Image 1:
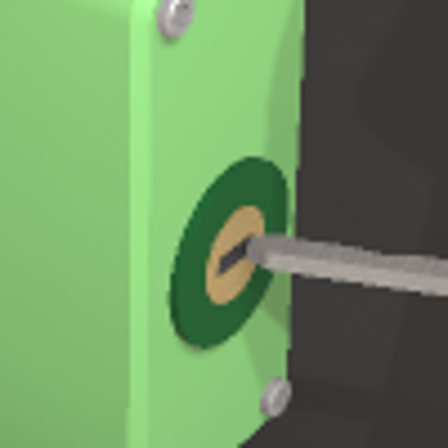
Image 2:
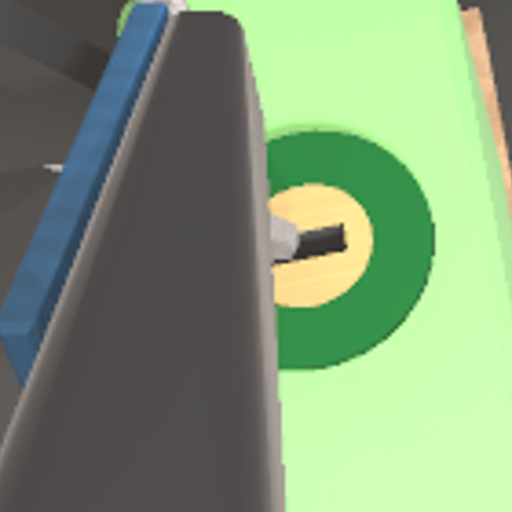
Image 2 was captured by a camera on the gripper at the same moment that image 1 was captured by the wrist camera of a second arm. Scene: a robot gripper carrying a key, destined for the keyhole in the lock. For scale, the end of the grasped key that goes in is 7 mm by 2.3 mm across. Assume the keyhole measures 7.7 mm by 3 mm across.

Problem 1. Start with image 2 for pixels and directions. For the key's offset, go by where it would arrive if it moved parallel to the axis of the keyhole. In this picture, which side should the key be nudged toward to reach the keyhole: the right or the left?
It should be nudged toward the right.
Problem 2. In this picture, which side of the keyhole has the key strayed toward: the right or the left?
It has strayed toward the left.
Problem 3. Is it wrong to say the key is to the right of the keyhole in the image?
Yes
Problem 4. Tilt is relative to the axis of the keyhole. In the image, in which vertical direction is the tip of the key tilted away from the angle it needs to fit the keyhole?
Up
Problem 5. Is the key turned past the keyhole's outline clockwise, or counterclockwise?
clockwise
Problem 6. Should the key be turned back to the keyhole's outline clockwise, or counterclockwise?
counterclockwise
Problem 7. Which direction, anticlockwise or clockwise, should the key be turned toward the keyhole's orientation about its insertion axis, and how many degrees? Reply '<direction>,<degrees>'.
anticlockwise,13
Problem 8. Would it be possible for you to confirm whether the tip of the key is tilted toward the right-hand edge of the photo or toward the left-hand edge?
It is tilted toward the right-hand edge.
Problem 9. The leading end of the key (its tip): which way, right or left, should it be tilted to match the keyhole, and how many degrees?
Left, 18°
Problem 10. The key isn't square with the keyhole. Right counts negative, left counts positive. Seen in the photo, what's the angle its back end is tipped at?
18°
